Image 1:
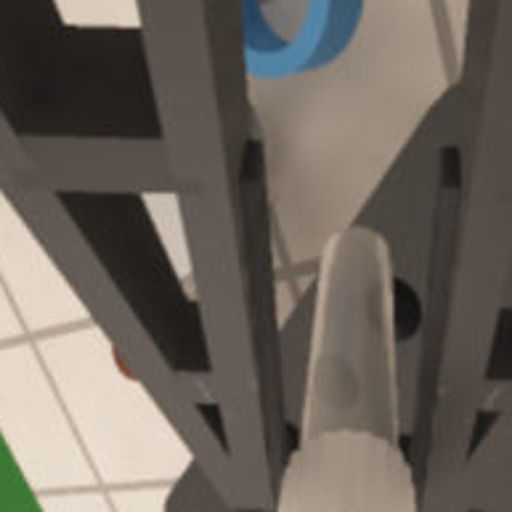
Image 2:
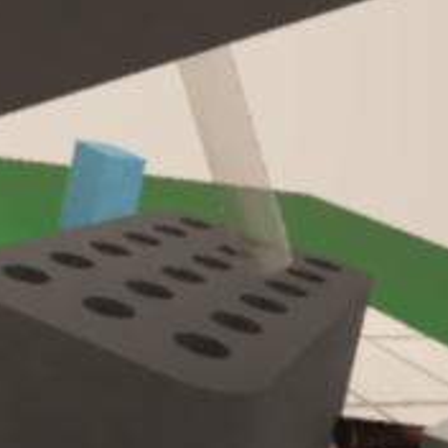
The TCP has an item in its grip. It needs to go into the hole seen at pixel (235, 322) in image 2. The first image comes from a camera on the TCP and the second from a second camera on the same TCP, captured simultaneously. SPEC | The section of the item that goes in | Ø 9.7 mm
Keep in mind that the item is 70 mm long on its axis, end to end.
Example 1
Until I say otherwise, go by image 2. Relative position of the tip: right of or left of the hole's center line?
Right
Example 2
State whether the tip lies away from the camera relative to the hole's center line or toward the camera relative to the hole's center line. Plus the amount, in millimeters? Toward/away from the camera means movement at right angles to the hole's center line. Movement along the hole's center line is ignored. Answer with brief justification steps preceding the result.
Image 2: tip at x=266, y=265, hole at x=235, y=322
Image 1: tip at x=356, y=259, hole at x=393, y=309
Let g be the gap along the axis, d the offset away from image 2's camera, and s the offset to the right in image 2
s ≈ 3.3 mm
In image 2 it looks 11.2 mm out along the axis: 0.96 g + 0.29 d = 11.2
In image 1 it looks 0.8 mm out along the axis: 0.54 g + 0.74 d + 0.4 s = 0.8
Solving: g = 15.2 mm, d = -11.8 mm
Answer: Toward, 11.8 mm
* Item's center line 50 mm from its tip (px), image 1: x=349, y=448
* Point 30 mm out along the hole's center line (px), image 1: x=295, y=376
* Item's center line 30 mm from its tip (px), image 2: x=219, y=109
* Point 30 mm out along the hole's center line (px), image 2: x=268, y=176
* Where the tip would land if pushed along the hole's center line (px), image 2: x=248, y=346
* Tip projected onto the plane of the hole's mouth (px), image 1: x=405, y=231
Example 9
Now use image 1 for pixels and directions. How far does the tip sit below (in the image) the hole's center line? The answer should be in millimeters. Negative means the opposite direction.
-9.1
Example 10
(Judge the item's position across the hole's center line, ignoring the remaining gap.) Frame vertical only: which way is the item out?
Toward the top
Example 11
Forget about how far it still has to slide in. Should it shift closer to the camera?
No
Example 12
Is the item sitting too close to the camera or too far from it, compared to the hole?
Too close
